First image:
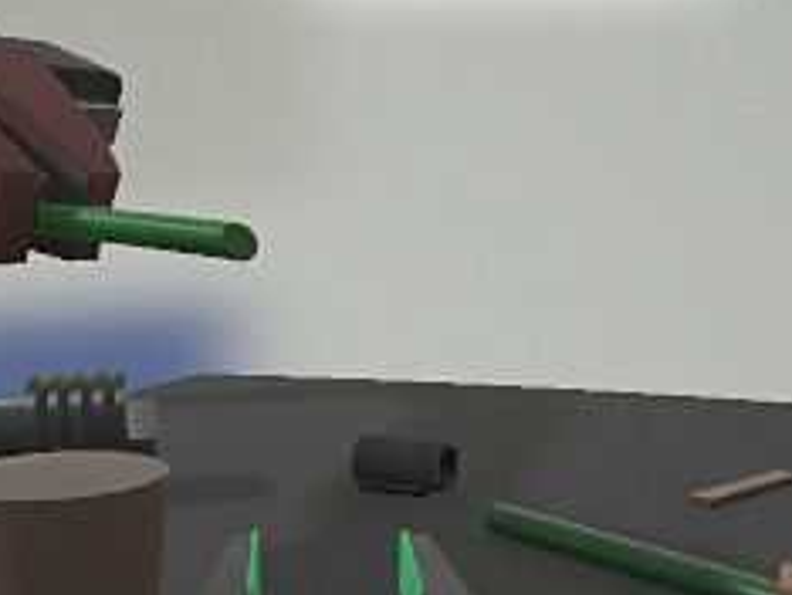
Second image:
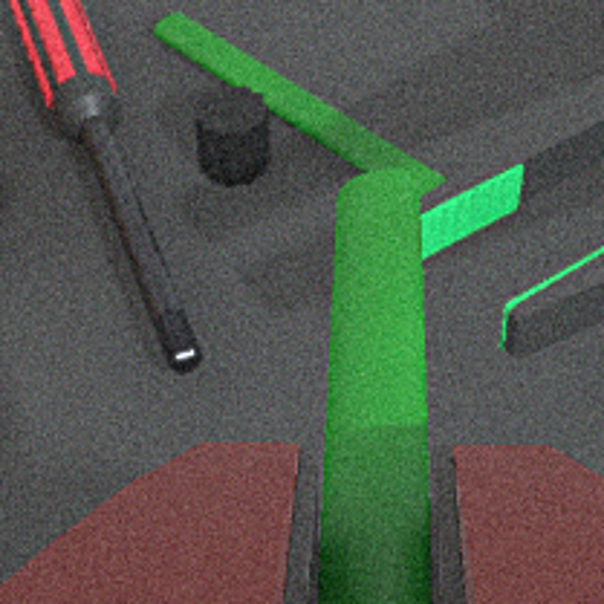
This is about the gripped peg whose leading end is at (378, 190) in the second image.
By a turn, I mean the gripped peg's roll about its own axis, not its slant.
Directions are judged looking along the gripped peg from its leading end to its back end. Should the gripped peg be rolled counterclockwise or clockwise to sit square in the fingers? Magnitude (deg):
17.4 deg counterclockwise

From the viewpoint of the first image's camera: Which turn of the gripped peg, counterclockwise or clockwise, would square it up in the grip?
Counterclockwise

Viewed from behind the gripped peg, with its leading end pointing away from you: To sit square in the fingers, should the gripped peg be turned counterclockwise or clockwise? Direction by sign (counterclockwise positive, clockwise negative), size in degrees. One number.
-17.4
